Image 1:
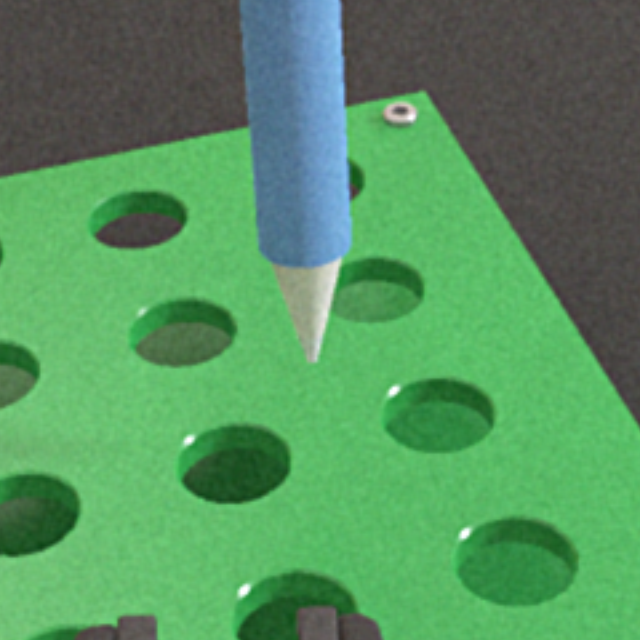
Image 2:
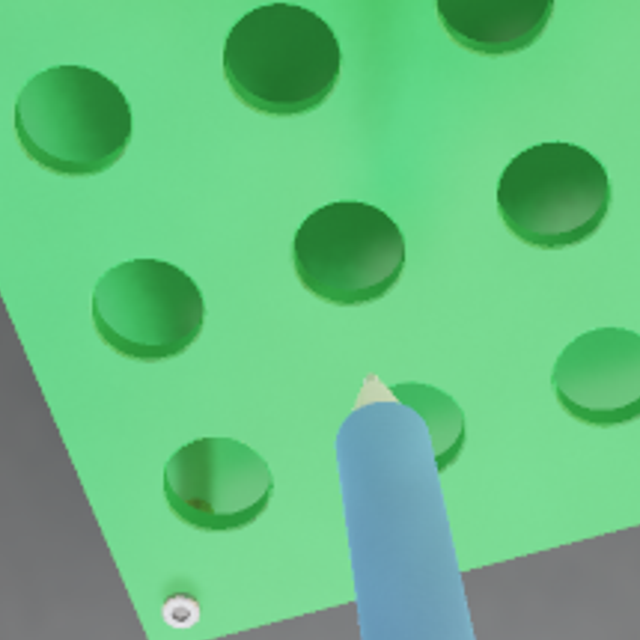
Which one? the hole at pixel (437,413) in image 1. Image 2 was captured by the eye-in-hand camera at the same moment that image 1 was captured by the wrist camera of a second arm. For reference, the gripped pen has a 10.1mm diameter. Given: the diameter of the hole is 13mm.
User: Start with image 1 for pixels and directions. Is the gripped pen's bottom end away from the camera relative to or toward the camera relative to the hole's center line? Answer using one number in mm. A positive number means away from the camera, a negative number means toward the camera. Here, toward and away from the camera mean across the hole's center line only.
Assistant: -5
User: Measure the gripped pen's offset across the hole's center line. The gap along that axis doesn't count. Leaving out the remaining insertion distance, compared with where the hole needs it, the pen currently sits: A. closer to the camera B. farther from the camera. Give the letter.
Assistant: A
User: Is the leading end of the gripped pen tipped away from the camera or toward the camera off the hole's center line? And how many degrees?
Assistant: Toward, 5°
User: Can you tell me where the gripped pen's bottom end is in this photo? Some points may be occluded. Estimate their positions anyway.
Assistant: (311, 360)
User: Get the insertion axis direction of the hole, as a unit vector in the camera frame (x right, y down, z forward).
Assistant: [0.05, 0.82, 0.58]
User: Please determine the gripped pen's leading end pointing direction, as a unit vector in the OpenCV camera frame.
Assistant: [0.06, 0.86, 0.50]
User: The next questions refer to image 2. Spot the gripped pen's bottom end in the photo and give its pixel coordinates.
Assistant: (370, 376)
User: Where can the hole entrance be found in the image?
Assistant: (411, 431)
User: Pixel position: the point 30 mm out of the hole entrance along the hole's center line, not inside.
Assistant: (413, 567)
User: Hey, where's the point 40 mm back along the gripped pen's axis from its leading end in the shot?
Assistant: (405, 567)
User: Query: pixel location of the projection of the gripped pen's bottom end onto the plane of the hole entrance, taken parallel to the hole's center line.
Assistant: (371, 327)
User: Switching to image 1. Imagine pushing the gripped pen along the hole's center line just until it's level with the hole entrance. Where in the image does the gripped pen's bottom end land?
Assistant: (316, 444)
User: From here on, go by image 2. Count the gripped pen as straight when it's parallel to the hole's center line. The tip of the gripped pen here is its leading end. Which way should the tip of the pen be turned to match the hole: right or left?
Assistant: Right
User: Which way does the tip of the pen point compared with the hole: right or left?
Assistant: Left
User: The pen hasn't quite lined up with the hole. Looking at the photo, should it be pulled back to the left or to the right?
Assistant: It should be pulled back to the right.
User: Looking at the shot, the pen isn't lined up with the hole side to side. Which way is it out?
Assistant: Left
